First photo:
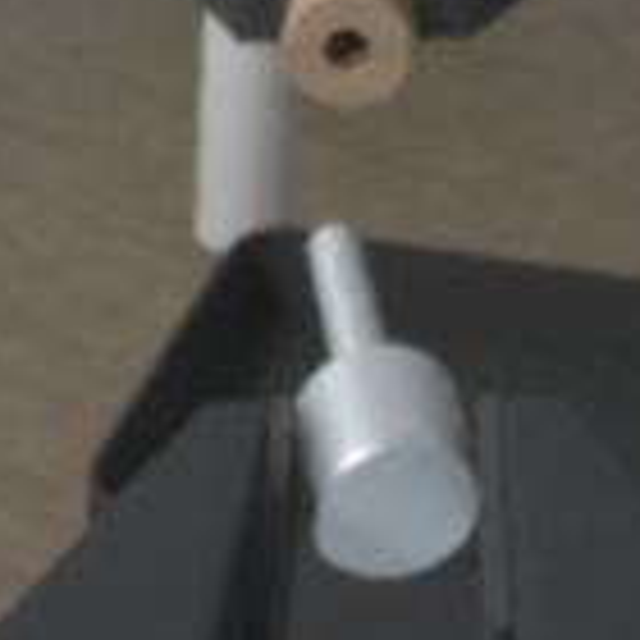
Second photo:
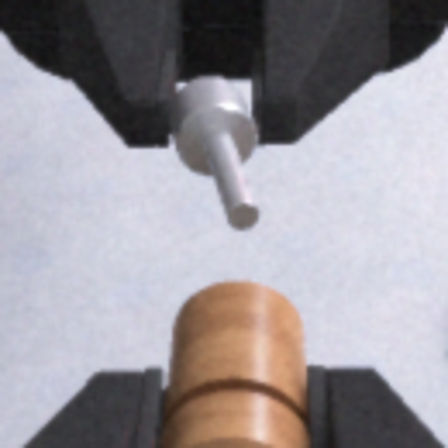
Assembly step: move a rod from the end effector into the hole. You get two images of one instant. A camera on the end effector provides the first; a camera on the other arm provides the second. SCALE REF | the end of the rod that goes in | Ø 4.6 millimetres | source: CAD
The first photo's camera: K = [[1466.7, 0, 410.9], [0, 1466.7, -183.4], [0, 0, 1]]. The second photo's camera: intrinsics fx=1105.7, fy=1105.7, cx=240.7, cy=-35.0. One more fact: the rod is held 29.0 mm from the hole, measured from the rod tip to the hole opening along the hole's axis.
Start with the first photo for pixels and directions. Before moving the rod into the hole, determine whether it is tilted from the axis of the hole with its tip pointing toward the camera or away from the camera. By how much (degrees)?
0°

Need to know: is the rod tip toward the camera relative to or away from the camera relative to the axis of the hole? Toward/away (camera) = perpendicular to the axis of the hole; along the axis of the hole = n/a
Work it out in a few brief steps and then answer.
The first photo: tip at (333,244), hole at (347,51)
The second photo: tip at (243,217), hole at (238,332)
Let g be the gap along the axis, d the offset away from the first photo's camera, and s the offset to the right in the first photo
s ≈ 0.7 mm
In the first photo it looks 17.7 mm out along the axis: 0.46 g + 0.89 d = 17.7
In the second photo it looks 14.9 mm out along the axis: 0.65 g - 0.75 d - 0.15 s = 14.9
Solving: g = 28.8 mm, d = 5.0 mm
Final answer: Away

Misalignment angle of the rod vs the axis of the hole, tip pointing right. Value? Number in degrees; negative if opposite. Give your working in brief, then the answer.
Tip at (333,244)
30 mm back along its center line: (393,490)
If it were straight, that would be at (308,487)
The difference has a component of 85.8 px right
At about 13.68 px/mm, that's 85.8 / 13.68 = 6.3 mm
Its rear end leans asin(6.3 / 30) = 12° that way, so its tip points left
Final answer: -12
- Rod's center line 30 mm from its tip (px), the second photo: (208,117)
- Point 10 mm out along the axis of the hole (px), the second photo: (240,274)
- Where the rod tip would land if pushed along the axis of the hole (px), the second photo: (239,367)
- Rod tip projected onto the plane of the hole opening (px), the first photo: (350,91)

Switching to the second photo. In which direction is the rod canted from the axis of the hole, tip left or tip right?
Right
